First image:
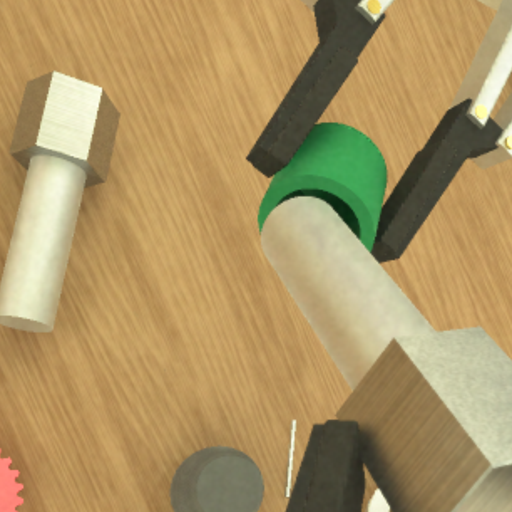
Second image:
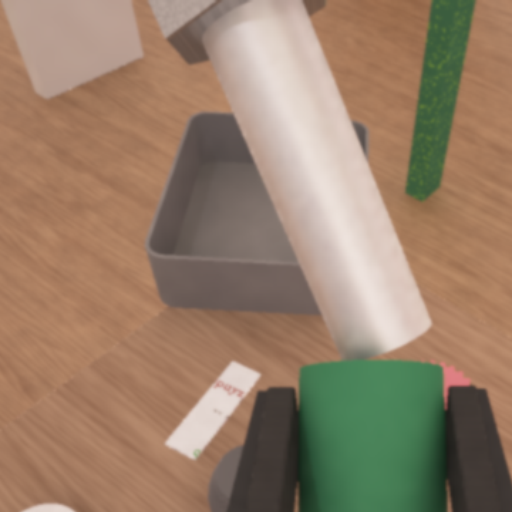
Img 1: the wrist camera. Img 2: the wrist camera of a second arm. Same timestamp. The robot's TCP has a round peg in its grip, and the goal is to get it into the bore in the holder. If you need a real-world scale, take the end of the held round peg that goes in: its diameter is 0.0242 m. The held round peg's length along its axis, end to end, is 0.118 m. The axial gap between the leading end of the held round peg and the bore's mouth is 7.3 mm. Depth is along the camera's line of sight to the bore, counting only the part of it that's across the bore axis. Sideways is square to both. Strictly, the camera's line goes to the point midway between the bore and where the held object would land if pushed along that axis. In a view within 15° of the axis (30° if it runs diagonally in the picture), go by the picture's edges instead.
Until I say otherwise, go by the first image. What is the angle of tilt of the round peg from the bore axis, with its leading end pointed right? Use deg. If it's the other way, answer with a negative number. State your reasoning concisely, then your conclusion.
Leading end at [301, 234]
50 mm back along its center line: [369, 327]
If it were straight, that would be at [261, 341]
The difference has a component of 96.7 px right
At about 4.13 px/mm, that's 96.7 / 4.13 = 23.4 mm
Its tail end leans asin(23.4 / 50) = 28° that way, so its leading end points left
So: -28
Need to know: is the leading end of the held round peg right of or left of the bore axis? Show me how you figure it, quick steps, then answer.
Leading end at [301, 234], bore at [316, 229]
Gap along the axis ≈ 7.3 mm
Pushed straight in, it lands at [305, 222]
Its miss has a component of 12.5 px left
Scale that way ≈ 3.4 px/mm
Offset = 12.5 / 3.4 = 3.7 mm
So: Left
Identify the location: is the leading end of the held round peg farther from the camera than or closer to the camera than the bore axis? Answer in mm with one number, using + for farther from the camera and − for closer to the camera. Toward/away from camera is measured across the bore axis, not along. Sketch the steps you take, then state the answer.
The first image: leading end at [301, 234], bore at [316, 229]
The second image: leading end at [386, 340], bore at [371, 369]
Let g be the gap along the axis, d the offset away from the first image's camera, and s the offset to the right in the first image
s ≈ -3.7 mm
In the first image it looks 3.1 mm out along the axis: 0.54 g + 0.84 d + 0.01 s = 3.1
In the second image it looks 7.2 mm out along the axis: 0.99 g - 0.11 d + 0.04 s = 7.2
Solving: g = 7.3 mm, d = -1.0 mm
So: -1.0
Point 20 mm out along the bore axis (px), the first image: [303, 265]
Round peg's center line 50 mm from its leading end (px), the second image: [305, 147]
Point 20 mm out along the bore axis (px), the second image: [370, 290]
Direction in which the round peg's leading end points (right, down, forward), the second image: [0.39, 0.90, 0.19]
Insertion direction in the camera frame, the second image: [0.01, 0.99, -0.17]
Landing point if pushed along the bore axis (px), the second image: [386, 369]
